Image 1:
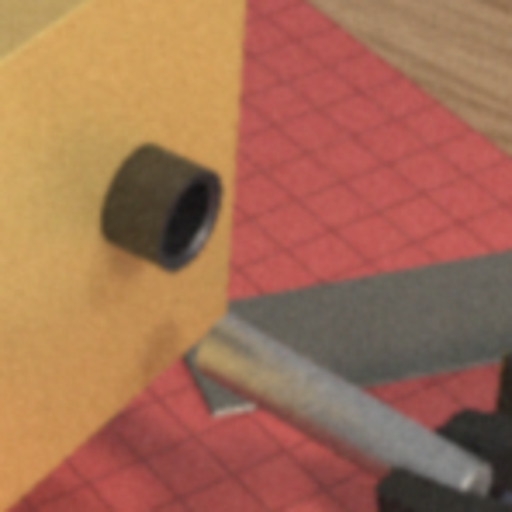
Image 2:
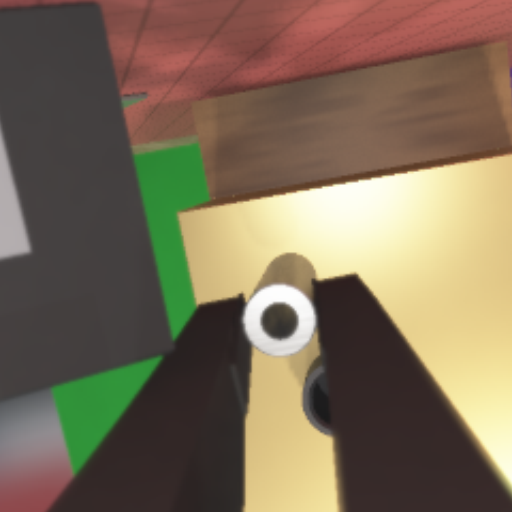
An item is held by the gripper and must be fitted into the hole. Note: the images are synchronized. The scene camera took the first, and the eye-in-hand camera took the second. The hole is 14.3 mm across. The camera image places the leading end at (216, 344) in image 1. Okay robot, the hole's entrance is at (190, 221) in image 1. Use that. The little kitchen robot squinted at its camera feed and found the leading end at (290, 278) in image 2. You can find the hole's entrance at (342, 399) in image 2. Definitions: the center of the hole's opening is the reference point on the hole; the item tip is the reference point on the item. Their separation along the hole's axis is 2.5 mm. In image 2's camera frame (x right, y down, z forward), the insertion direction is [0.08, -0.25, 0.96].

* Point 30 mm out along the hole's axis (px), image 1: (337, 290)
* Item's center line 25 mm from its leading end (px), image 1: (328, 410)
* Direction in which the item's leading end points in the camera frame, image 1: [-0.75, -0.40, 0.53]
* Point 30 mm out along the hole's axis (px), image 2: (338, 445)
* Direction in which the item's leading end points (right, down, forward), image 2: [0.03, -0.21, 0.98]
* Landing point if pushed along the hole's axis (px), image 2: (291, 277)
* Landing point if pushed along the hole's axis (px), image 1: (205, 338)

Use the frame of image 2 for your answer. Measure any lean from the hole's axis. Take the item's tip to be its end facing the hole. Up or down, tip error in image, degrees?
Down 2°

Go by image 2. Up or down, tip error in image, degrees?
Down 2°

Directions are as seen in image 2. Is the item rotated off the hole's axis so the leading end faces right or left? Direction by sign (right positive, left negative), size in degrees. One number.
-3

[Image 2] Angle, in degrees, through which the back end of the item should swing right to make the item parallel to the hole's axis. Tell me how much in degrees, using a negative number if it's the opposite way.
-3

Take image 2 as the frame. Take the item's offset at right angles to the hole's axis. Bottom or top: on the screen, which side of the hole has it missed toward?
top
